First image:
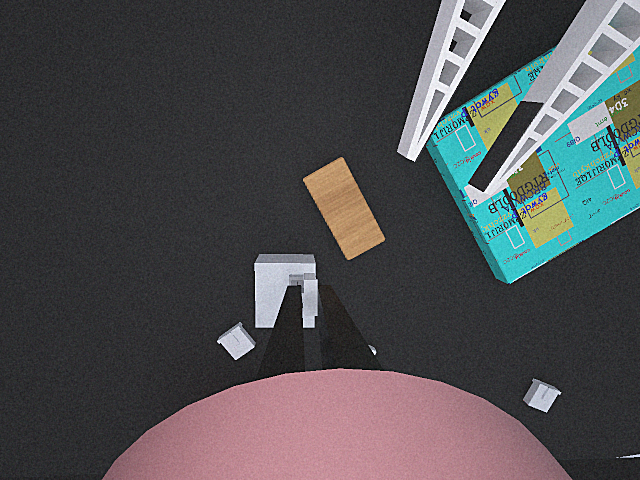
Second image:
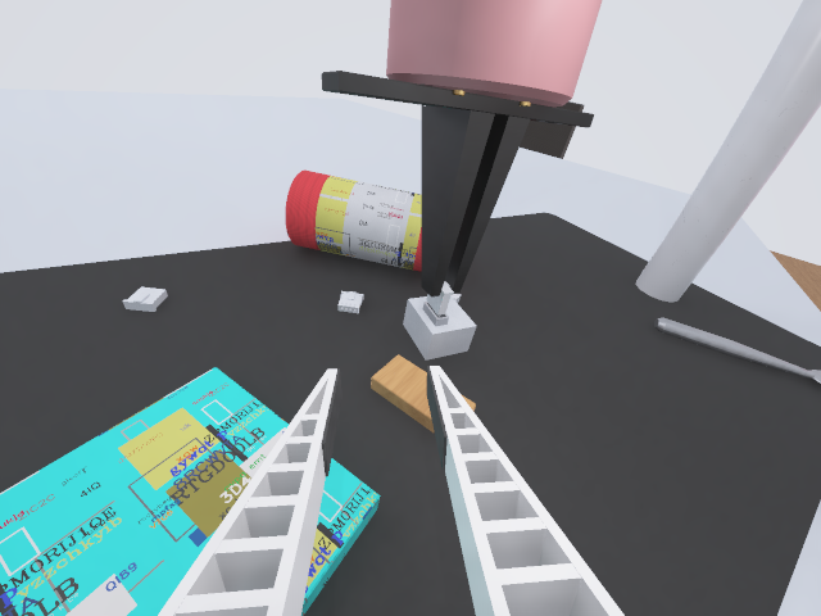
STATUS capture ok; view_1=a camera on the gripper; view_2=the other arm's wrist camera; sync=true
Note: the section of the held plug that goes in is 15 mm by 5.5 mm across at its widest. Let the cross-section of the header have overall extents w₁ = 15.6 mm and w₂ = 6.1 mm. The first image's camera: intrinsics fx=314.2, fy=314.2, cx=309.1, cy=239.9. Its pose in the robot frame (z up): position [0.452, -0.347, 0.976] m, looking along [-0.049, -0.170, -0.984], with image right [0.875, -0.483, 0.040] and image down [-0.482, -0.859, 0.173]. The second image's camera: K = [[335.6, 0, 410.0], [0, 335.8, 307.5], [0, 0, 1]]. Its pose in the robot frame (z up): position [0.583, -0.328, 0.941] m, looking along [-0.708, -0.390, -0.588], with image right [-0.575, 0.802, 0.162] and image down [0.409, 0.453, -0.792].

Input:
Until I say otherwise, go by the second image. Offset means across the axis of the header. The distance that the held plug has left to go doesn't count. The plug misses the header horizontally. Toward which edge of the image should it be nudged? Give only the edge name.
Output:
right
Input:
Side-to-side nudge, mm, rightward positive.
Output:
1 mm
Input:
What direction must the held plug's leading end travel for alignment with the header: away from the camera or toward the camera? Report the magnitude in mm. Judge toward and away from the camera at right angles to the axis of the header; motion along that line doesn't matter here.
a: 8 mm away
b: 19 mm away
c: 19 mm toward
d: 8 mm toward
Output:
a
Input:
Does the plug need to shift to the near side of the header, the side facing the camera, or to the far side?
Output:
far
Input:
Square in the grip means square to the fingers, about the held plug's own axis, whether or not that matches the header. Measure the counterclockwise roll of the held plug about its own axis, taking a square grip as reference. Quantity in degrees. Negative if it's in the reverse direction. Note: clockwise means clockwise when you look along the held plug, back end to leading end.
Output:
0
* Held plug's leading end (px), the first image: [309, 287]
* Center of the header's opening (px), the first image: [297, 294]
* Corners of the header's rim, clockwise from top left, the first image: [291, 279], [303, 279], [303, 308], [291, 308]
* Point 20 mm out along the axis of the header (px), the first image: [297, 308]
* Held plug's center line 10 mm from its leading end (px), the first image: [310, 293]
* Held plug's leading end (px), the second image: [435, 307]
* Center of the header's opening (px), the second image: [436, 309]
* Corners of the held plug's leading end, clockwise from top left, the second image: [425, 299], [433, 298], [445, 314], [437, 315]
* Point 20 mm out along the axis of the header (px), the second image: [443, 283]
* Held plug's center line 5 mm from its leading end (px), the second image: [437, 300]
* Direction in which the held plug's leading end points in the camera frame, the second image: [-0.18, 0.77, 0.62]
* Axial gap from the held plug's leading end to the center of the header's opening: 8 mm
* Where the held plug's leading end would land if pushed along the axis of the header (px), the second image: [432, 316]
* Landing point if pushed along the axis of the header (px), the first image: [308, 282]
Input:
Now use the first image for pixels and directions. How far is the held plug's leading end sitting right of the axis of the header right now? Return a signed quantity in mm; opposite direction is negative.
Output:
6
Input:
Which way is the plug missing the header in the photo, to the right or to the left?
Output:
It's missing it to the right.
